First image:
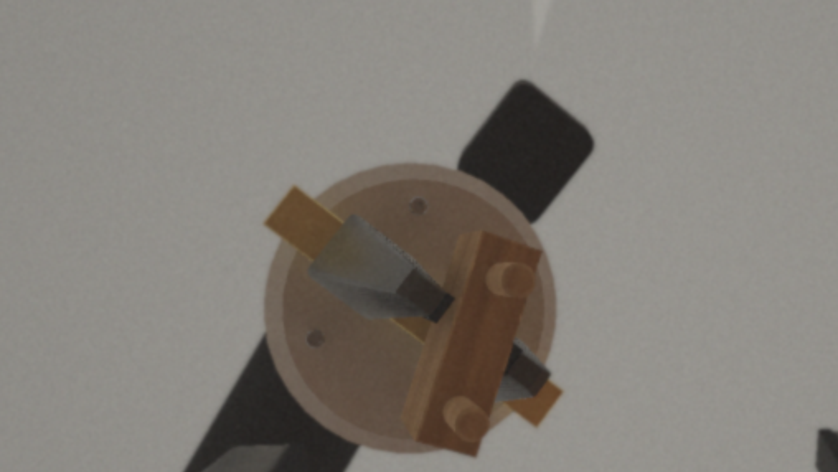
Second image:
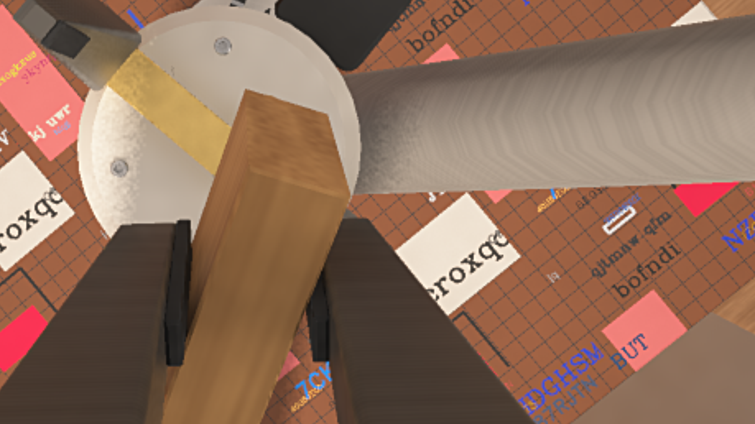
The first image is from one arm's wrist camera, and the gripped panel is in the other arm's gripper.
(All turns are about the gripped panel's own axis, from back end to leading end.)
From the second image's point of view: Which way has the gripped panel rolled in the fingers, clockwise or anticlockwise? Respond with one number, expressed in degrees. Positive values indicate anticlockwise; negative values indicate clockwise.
-20

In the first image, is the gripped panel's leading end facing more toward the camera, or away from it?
Toward

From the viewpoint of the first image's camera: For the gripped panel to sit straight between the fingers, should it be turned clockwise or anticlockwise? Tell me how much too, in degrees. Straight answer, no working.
Clockwise, 20°

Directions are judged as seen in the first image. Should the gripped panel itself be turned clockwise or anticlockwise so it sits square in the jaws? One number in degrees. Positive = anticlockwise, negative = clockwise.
-20
